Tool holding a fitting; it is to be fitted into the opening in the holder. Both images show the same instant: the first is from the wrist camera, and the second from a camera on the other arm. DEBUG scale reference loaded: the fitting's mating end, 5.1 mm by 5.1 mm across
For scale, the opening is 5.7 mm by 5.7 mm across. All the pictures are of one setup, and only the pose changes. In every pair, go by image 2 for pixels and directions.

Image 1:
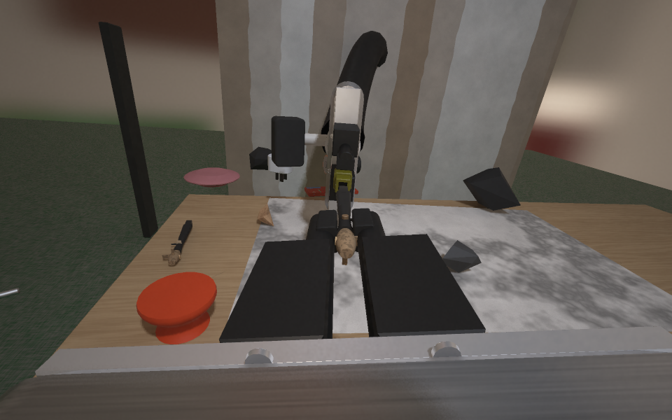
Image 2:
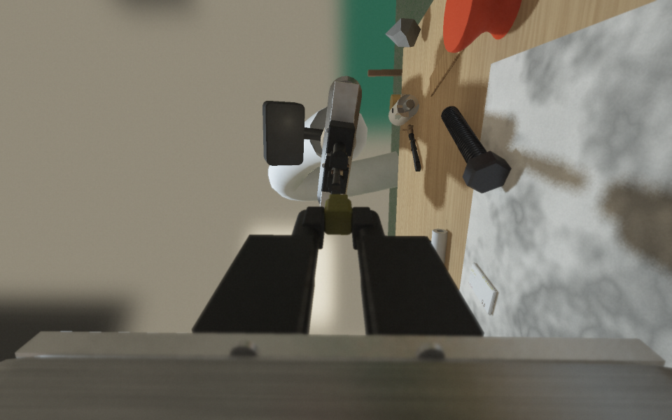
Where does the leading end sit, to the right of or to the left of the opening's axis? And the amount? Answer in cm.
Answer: Left, 0.15 cm
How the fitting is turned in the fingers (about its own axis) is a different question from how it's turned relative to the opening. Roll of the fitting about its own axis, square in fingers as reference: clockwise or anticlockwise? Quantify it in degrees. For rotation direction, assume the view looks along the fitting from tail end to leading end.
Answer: Clockwise, 5.8°
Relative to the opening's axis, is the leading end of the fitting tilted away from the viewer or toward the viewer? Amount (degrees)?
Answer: Toward, 0.4°
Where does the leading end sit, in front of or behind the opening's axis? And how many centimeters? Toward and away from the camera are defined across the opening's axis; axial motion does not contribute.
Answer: 0.00 cm

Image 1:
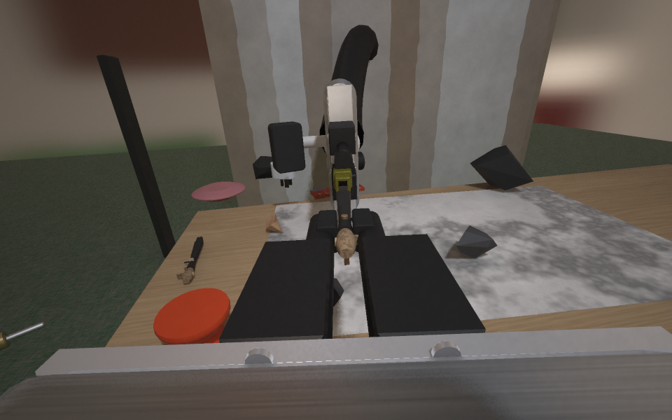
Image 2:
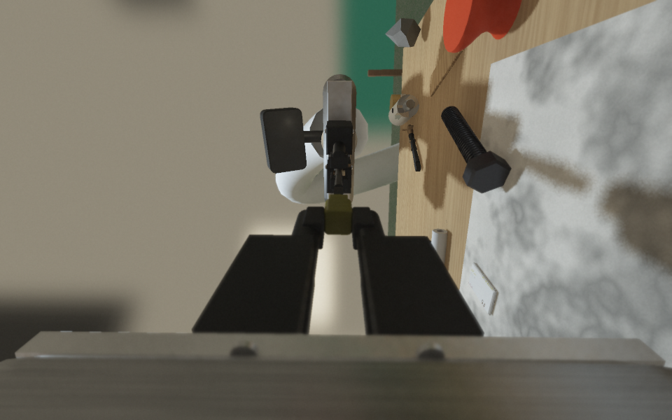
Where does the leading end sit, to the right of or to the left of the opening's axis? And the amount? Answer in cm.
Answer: 0.00 cm
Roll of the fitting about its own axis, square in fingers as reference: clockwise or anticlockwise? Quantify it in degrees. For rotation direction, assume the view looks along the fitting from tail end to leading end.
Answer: 0.0°
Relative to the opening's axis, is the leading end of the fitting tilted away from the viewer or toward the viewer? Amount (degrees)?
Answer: 0.0°
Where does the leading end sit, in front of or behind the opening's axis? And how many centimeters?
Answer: 0.00 cm

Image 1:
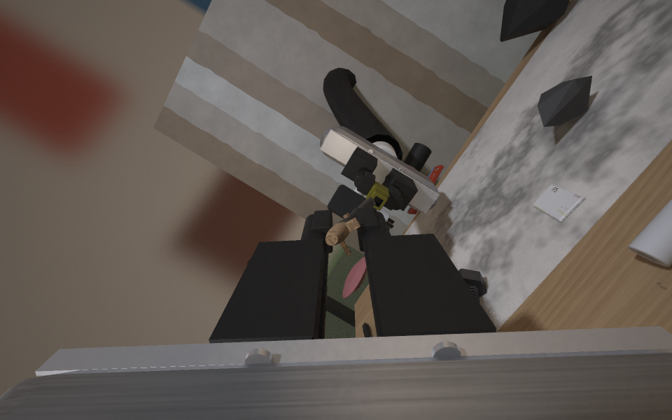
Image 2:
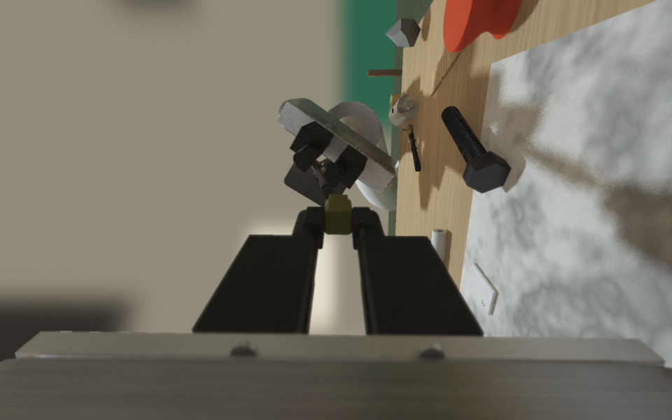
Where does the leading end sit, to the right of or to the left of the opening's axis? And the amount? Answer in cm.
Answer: Left, 0.48 cm
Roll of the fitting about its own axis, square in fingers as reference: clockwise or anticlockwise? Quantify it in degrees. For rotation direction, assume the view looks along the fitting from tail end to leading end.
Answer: Anticlockwise, 29.7°
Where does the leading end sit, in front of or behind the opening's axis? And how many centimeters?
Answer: In front, 0.01 cm

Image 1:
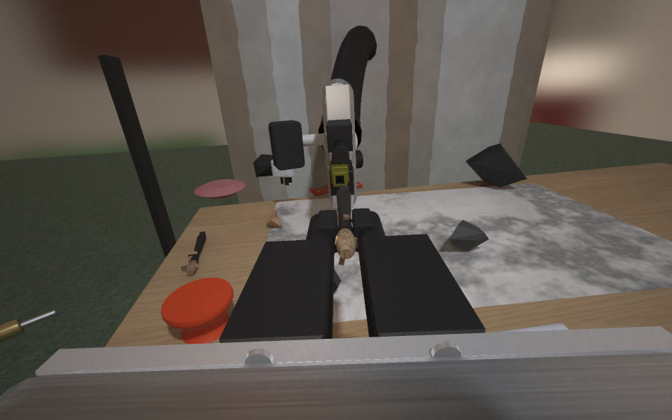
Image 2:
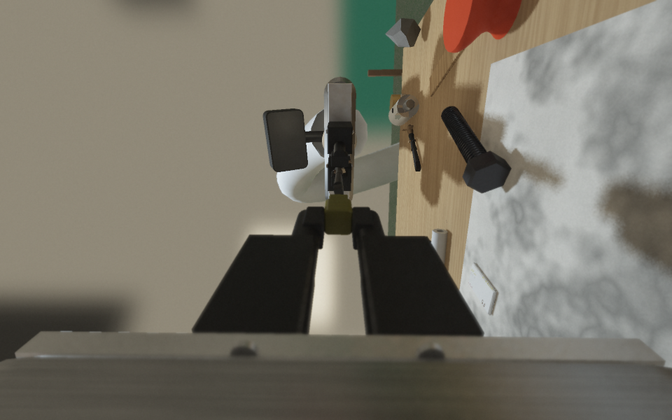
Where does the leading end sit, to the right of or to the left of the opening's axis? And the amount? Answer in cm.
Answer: Right, 0.01 cm
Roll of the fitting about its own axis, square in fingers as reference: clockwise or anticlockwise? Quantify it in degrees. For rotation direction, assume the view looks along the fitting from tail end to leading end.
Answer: Clockwise, 14.6°
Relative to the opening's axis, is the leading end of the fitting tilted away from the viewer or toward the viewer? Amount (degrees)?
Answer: Away, 0.2°
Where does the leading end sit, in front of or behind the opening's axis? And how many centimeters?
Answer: Behind, 0.20 cm
